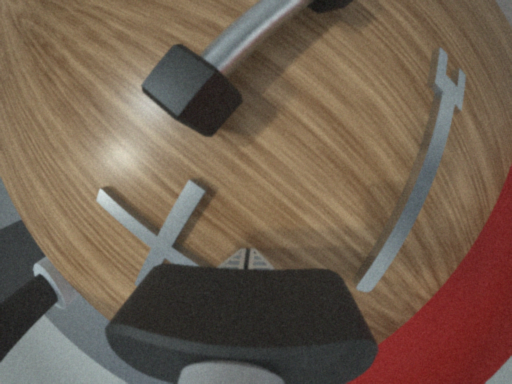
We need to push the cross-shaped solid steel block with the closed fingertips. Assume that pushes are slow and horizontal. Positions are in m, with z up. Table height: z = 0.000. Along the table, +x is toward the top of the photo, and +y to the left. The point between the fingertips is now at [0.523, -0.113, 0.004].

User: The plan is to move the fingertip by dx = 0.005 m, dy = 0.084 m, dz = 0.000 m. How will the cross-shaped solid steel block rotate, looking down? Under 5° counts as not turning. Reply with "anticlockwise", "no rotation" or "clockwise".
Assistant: no rotation
